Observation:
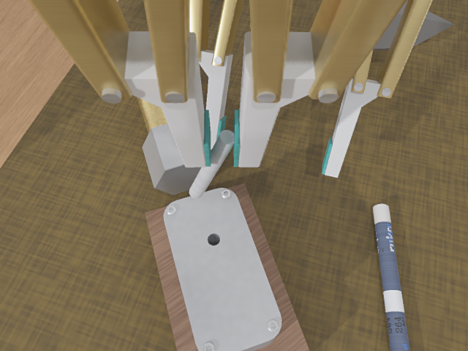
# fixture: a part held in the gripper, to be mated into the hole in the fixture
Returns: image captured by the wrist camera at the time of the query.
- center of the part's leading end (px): (195, 192)
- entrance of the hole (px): (213, 239)
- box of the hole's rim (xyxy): [207, 233, 220, 245]
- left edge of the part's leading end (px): (189, 192)
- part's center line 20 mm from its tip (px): (208, 171)
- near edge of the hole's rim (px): (214, 245)
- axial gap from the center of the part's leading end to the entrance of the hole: 0.0437 m
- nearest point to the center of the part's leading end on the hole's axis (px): (208, 205)
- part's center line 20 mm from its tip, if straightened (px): (191, 170)
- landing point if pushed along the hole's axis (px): (203, 228)

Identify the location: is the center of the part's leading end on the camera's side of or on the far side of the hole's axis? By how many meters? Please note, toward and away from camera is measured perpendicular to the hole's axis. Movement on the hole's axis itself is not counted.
0.0077 m to the far side

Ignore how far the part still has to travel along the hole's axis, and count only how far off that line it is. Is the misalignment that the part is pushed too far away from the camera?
Yes

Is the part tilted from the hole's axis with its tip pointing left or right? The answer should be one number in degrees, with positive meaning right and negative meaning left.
-19.8
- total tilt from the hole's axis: 20.0°
